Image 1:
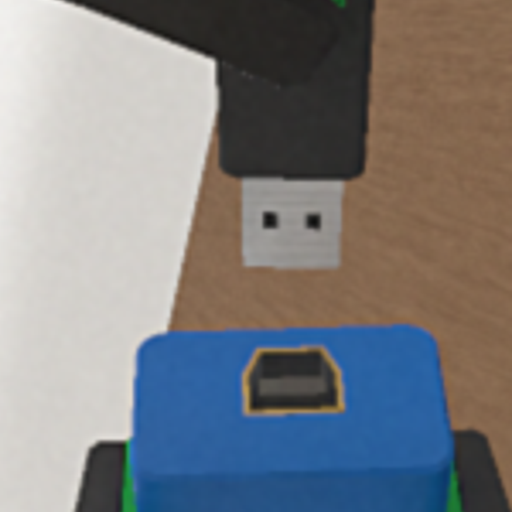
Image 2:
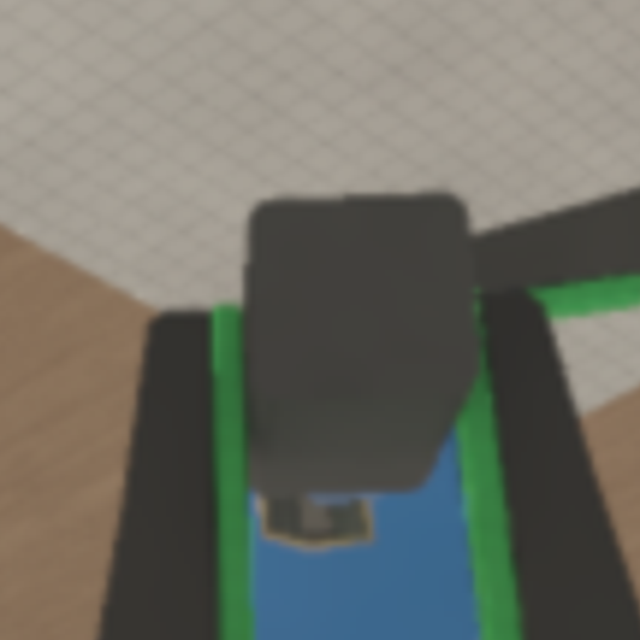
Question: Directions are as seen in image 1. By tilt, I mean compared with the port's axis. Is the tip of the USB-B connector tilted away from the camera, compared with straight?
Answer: Yes
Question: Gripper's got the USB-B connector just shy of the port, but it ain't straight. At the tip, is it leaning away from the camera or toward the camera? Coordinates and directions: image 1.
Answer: Away
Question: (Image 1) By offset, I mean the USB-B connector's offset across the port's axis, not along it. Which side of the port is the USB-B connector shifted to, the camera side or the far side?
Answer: The camera side, 2 mm.
